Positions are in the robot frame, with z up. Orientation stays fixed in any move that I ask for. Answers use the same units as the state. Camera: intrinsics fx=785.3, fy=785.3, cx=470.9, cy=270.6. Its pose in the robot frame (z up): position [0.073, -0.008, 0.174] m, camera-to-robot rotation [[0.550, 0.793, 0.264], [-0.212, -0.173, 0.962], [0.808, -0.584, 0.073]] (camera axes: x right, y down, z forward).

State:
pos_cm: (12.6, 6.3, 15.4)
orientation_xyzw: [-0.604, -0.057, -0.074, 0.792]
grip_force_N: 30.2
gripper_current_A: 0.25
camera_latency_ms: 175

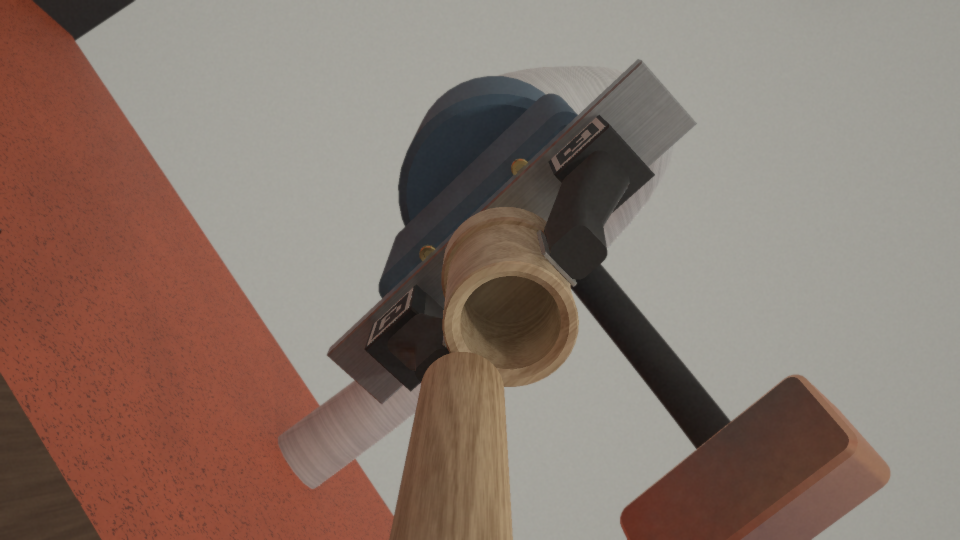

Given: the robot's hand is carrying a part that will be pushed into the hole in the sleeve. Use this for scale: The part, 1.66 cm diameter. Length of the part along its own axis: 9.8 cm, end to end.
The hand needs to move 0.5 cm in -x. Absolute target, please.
(12.1, 6.3, 15.4)
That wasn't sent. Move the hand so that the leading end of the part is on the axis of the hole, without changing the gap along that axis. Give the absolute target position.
(12.1, 5.9, 16.8)
